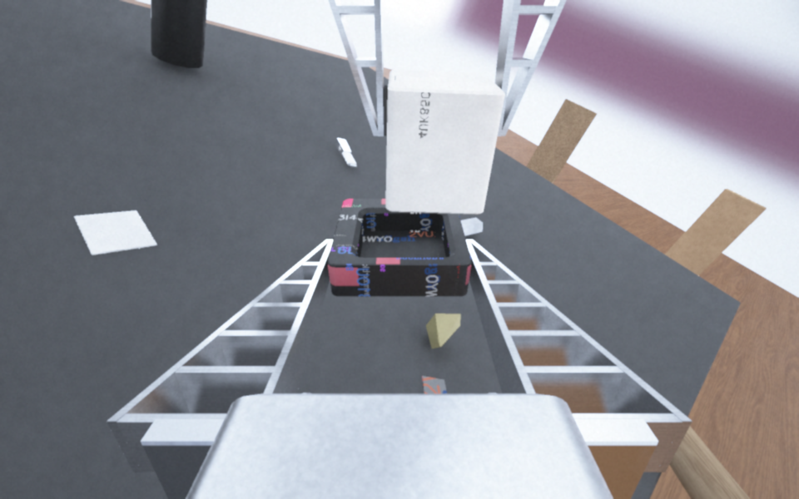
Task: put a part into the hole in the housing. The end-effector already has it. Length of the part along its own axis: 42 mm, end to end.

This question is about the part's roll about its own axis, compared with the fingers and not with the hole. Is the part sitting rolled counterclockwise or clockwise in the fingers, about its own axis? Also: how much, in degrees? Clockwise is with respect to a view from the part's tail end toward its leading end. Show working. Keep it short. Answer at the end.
Across its leading end, its midline runs from (388, 191) to (473, 194)
Square in the fingers, that would run from (388, 191) to (473, 194)
So it's rolled about 0°
=> 0 degrees
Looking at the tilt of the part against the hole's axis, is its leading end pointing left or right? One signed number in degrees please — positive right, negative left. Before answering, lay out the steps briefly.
Leading end at (431, 192)
30 mm back along its center line: (438, 116)
If it were straight, that would be at (435, 116)
The difference has a component of 3.1 px right
At about 2.79 px/mm, that's 3.1 / 2.79 = 1.1 mm
Its tail end leans asin(1.1 / 30) = 2° that way, so its leading end points left
=> -2
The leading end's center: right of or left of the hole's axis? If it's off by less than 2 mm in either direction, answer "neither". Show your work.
Leading end at (431, 192), hole at (403, 229)
Gap along the axis ≈ 18.0 mm
Pushed straight in, it lands at (429, 230)
Its miss has a component of 26.3 px right
Scale that way ≈ 2.31 px/mm
Offset = 26.3 / 2.31 = 11.4 mm
=> Right
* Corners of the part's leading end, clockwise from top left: (389, 174), (467, 177), (481, 214), (387, 211)
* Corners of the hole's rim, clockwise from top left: (363, 209), (442, 209), (451, 254), (355, 254)
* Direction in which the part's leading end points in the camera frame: [-0.04, 0.83, 0.56]
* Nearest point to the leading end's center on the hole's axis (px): (403, 191)
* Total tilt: 2 degrees
